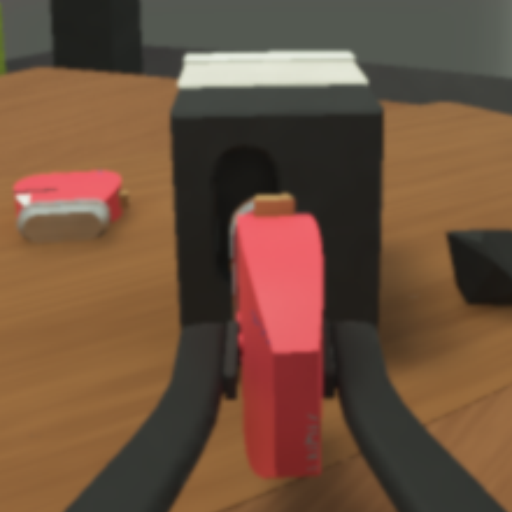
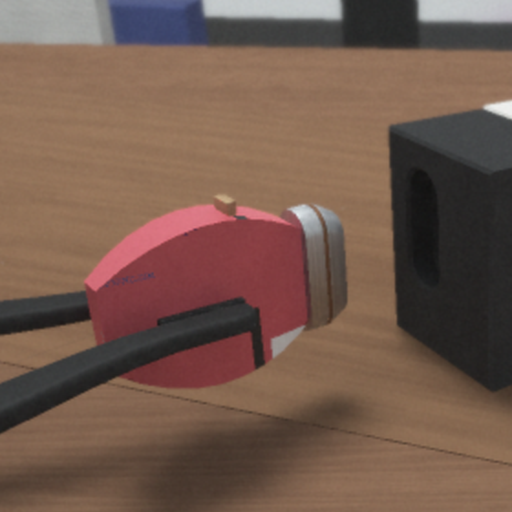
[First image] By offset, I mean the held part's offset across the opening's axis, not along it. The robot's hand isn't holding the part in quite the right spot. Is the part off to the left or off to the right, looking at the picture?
It's off to the right.
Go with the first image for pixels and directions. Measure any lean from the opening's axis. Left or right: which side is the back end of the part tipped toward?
Right
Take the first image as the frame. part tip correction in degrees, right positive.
4
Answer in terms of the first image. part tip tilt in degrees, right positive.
-4
